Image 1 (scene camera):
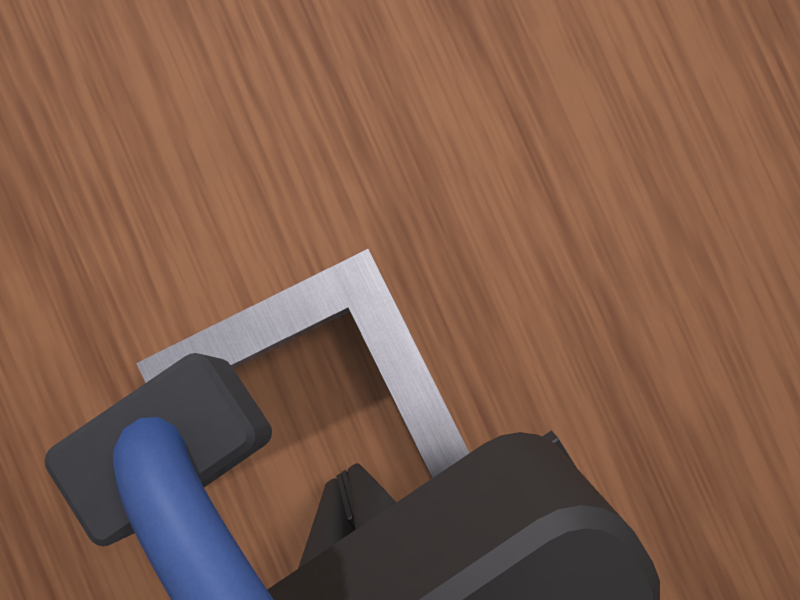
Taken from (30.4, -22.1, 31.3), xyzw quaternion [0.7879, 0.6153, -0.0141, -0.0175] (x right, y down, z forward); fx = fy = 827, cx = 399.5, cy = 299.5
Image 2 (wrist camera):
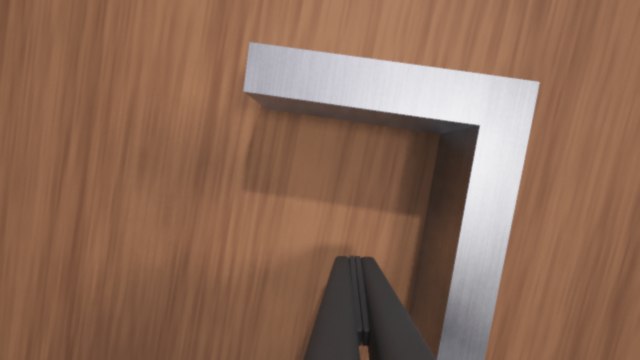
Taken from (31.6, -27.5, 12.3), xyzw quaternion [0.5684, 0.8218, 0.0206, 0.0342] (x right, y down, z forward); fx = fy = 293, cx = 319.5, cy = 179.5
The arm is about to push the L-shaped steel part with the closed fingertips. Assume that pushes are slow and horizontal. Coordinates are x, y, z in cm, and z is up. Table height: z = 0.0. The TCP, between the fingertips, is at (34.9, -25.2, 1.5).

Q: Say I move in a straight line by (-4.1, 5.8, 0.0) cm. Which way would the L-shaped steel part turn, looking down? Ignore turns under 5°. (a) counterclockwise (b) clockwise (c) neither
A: a
